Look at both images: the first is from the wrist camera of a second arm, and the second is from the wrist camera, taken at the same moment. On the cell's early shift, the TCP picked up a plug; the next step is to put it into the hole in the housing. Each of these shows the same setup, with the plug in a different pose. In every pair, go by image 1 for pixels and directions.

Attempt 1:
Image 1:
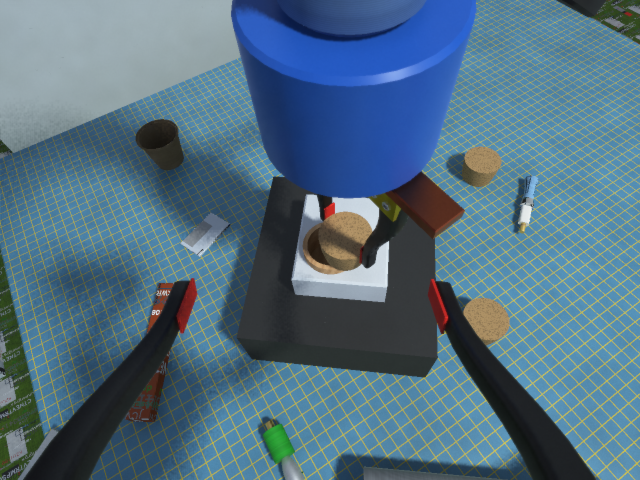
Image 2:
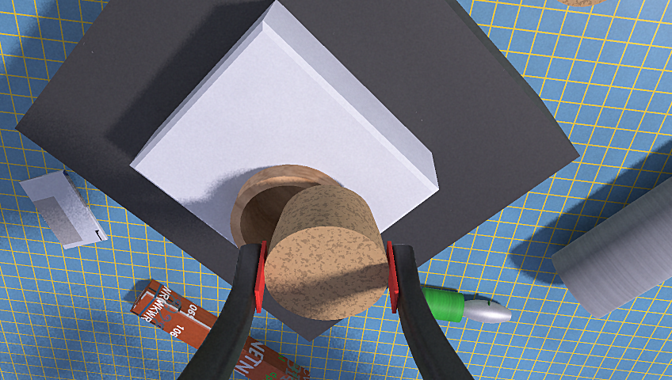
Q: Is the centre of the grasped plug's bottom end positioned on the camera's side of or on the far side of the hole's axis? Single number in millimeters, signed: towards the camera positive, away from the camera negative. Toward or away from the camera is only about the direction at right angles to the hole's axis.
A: 7
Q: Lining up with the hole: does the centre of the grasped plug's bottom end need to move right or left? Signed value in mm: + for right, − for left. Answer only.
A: -10
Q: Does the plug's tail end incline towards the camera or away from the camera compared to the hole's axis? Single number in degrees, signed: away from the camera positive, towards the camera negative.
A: -4
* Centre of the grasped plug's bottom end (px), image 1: x=345, y=251
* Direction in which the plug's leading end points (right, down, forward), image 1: [0.05, 0.46, 0.89]
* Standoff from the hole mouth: 1 mm

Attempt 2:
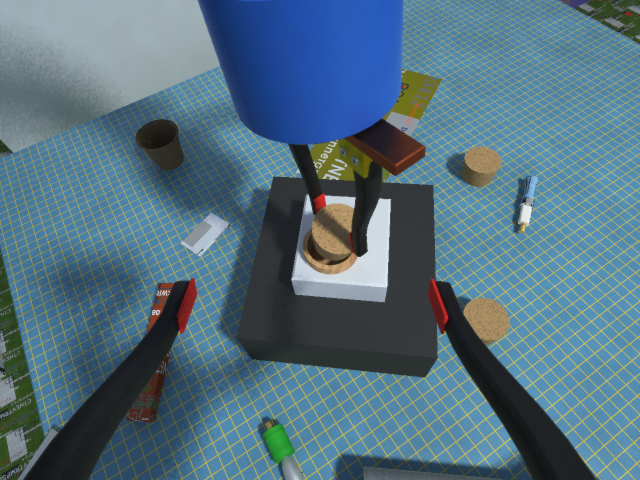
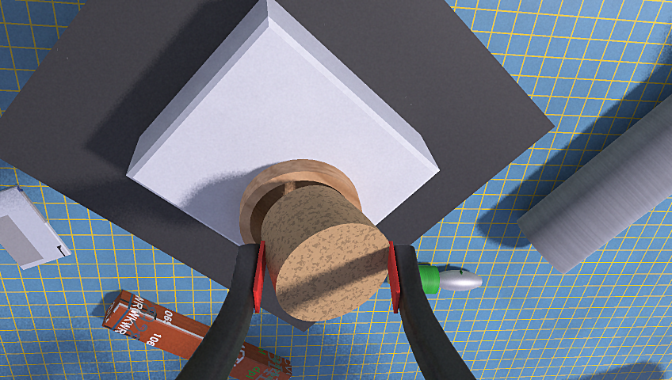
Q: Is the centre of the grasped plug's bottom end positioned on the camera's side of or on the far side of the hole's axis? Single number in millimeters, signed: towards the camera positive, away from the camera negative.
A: -1
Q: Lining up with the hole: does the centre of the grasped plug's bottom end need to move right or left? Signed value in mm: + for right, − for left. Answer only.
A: -3
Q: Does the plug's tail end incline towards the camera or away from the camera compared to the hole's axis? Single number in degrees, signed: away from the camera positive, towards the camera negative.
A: -13
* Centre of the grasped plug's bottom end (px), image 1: x=334, y=240
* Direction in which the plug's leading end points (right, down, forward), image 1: [-0.09, 0.32, 0.94]
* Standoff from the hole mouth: 4 mm

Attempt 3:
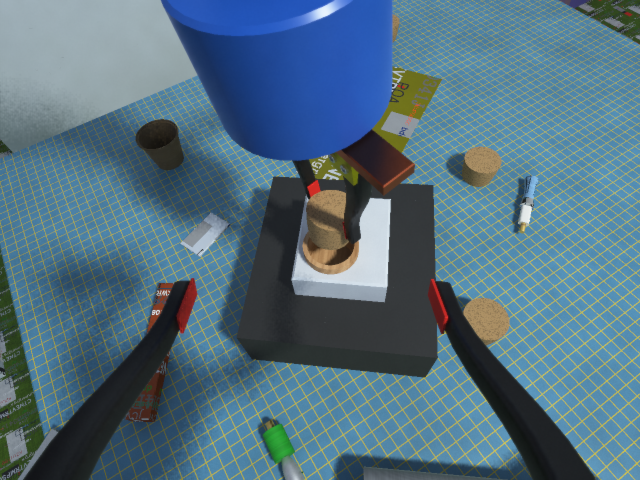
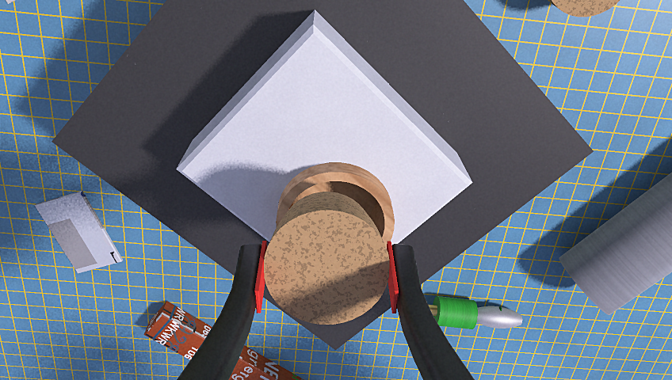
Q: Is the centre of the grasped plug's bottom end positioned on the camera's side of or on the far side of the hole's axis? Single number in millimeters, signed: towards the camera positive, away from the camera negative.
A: -4
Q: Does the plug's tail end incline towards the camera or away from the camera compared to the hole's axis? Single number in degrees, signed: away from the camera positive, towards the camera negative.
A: 5
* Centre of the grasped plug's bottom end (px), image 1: x=329, y=232
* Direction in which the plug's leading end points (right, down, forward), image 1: [-0.07, 0.60, 0.80]
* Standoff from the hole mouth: 9 mm

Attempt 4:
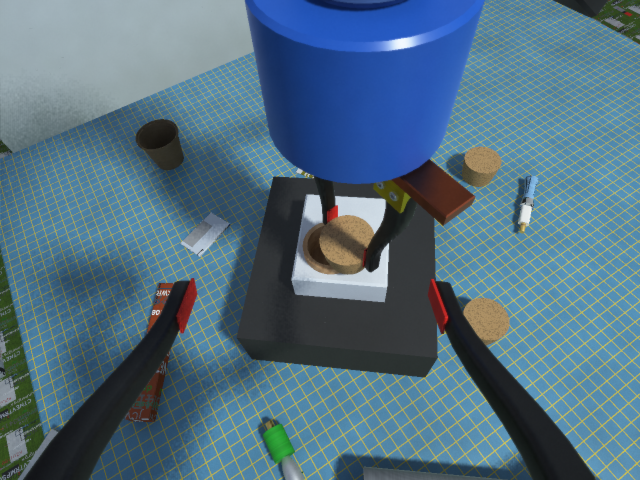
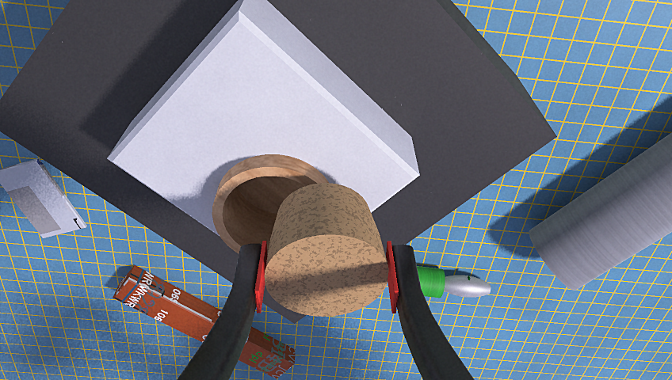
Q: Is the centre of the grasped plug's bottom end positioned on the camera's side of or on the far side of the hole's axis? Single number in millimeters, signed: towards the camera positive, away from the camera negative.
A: 11
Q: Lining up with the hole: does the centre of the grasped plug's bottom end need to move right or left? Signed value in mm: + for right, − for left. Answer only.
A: -12
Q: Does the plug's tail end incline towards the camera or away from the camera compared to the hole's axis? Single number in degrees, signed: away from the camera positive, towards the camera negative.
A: -6
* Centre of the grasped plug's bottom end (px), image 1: x=348, y=254
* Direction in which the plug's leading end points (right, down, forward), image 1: [0.11, 0.42, 0.90]
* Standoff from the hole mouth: 4 mm
